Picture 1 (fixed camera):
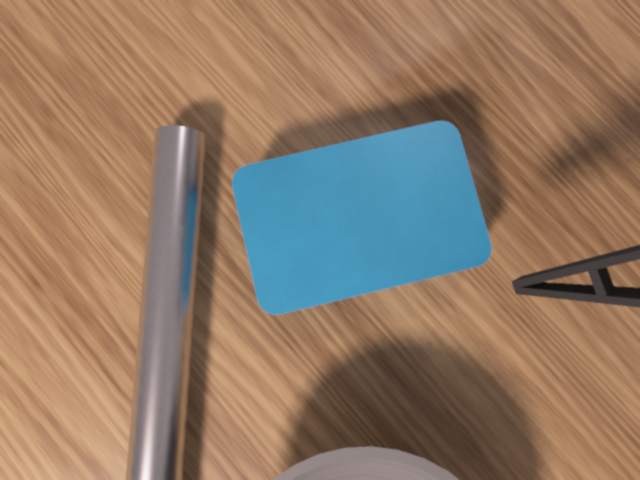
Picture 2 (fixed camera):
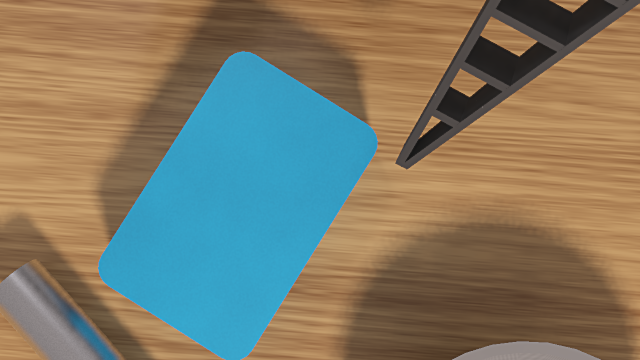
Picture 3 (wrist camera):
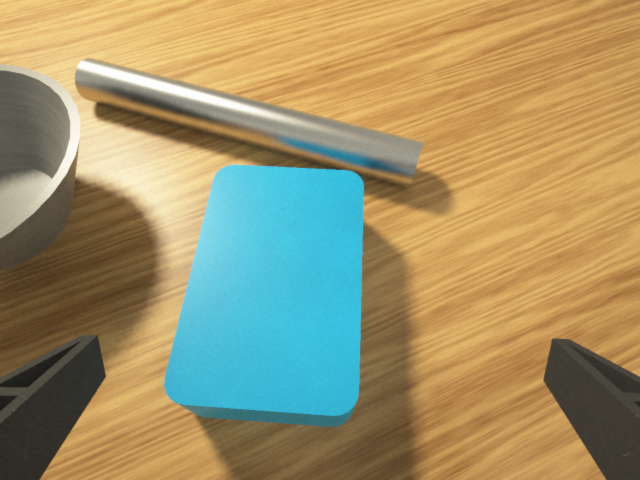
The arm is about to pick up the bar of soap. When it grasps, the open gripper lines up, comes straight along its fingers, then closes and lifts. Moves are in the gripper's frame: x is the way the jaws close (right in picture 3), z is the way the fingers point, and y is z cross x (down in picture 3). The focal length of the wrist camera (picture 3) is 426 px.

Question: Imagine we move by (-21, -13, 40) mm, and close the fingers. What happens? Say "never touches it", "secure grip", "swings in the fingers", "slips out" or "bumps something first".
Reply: never touches it

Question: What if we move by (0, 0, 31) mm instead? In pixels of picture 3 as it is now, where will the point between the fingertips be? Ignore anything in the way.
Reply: (325, 297)

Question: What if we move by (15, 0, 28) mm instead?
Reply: (373, 302)

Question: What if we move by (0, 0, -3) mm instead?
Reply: (323, 366)

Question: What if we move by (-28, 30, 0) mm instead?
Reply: (218, 453)

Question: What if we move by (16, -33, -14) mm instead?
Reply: (410, 254)

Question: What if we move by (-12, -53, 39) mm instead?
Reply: (283, 116)

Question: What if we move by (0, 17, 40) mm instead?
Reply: (323, 330)
